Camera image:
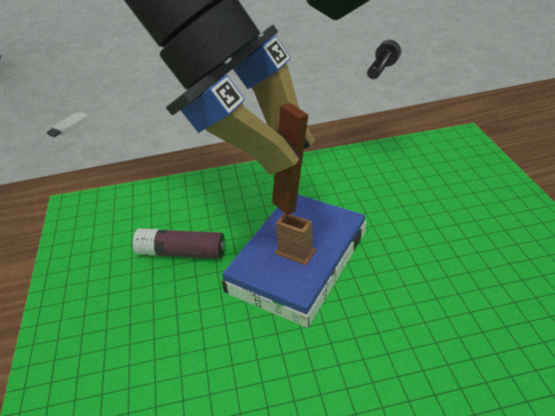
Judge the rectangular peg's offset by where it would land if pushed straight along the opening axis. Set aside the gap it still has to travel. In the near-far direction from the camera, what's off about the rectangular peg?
It's too far from the camera.
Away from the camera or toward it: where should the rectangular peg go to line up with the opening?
Toward it
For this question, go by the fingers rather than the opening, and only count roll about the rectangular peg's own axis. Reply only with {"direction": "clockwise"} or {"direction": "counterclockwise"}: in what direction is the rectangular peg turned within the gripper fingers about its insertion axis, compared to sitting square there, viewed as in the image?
{"direction": "clockwise"}
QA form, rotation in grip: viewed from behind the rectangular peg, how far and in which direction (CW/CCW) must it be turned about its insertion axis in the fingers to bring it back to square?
20.5° CCW
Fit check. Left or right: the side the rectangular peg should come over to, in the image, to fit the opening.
Right
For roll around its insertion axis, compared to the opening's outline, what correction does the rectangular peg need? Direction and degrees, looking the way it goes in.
Counterclockwise 20.1°
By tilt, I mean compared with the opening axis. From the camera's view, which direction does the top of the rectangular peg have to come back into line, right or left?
Left
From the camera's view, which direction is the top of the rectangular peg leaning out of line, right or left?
Right
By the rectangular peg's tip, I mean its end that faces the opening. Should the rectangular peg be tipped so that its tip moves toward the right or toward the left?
Its tip should move toward the right.
